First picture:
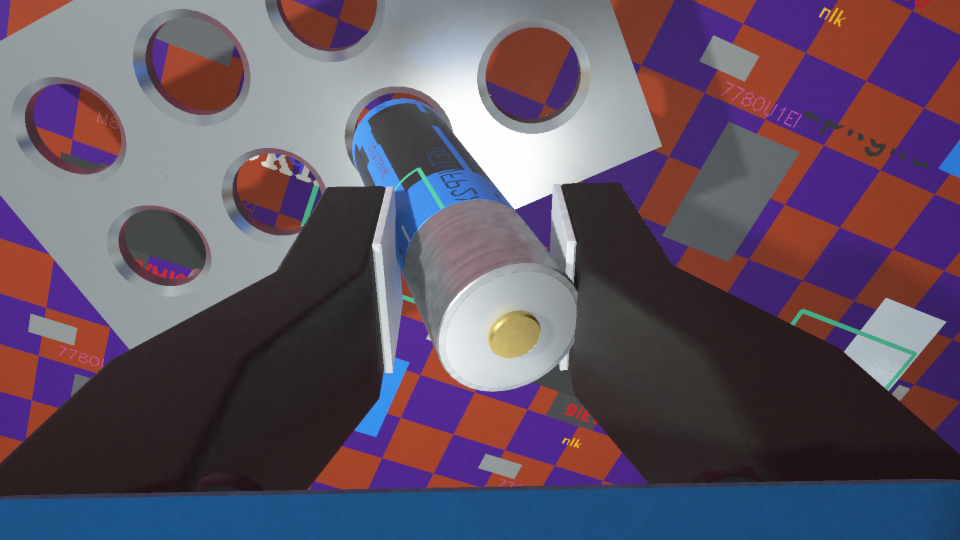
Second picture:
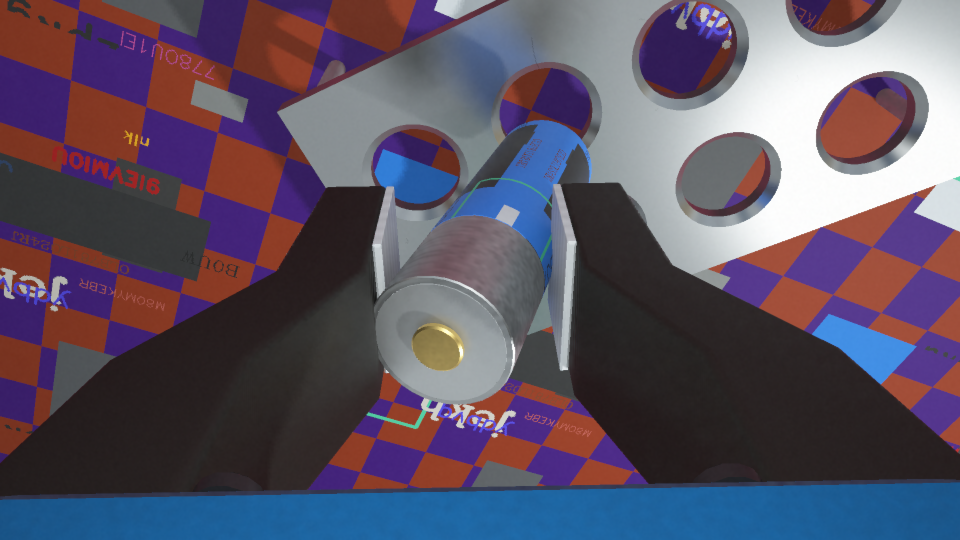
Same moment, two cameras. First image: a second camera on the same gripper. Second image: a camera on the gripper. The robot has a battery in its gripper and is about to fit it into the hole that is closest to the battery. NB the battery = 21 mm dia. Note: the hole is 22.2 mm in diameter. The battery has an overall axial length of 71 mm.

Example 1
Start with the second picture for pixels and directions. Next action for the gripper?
Swing the battery's rear end 15° right and 8° farther from the camera, pivoting on its tip. Move the battery 3 mm right and 4 mm closer to the camera. Then guide it straight in.
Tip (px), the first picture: (400, 146)
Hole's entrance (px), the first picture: (399, 141)
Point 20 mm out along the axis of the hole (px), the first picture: (391, 169)
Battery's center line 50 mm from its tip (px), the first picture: (469, 259)
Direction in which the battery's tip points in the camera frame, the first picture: [-0.31, -0.50, 0.81]
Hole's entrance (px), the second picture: (546, 117)
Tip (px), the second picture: (543, 166)
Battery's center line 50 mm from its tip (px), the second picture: (480, 275)
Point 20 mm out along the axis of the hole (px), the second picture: (555, 151)
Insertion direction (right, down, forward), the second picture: [-0.01, -0.54, 0.84]
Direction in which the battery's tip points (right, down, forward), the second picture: [0.28, -0.47, 0.84]
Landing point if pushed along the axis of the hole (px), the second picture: (537, 135)
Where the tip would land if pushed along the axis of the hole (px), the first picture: (407, 122)
